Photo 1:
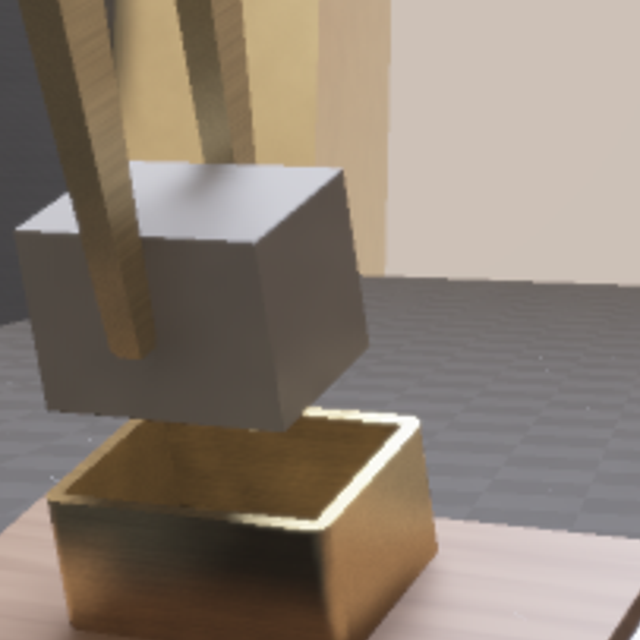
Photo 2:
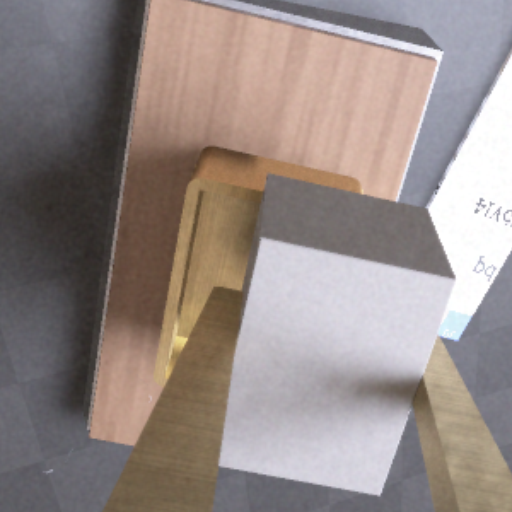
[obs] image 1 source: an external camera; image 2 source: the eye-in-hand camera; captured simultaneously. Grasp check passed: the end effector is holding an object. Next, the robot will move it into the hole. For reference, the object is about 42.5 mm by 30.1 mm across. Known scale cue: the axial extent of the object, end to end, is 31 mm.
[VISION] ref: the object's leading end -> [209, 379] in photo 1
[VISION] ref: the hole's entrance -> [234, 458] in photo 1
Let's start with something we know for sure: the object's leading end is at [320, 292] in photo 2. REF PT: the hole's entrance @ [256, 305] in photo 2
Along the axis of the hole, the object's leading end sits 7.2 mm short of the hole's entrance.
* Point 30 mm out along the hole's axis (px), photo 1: [204, 277]
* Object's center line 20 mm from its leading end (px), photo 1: [190, 262]
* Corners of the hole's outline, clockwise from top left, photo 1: [61, 493], [162, 402], [405, 423], [315, 521]
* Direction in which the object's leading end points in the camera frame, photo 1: [0.15, 0.96, 0.24]
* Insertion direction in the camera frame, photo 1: [0.15, 0.96, 0.24]
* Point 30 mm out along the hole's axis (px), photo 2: [247, 385]
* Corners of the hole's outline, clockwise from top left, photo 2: [199, 189], [357, 224], [306, 405], [164, 378]
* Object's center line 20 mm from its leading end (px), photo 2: [323, 344]
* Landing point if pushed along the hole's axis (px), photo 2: [319, 276]
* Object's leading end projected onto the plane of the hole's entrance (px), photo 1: [216, 421]
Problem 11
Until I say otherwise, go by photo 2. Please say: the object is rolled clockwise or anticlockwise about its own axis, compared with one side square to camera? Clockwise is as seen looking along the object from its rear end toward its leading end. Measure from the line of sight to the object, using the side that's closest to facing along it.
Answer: Clockwise
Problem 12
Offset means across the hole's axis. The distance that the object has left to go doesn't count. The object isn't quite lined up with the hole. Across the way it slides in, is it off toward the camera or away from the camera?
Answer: toward
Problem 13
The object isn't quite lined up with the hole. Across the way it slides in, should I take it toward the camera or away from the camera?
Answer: away
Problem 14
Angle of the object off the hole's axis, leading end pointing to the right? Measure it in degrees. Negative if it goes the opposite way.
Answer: 0
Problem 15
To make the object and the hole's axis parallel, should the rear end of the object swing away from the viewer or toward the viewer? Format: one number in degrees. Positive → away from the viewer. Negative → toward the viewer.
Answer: 0
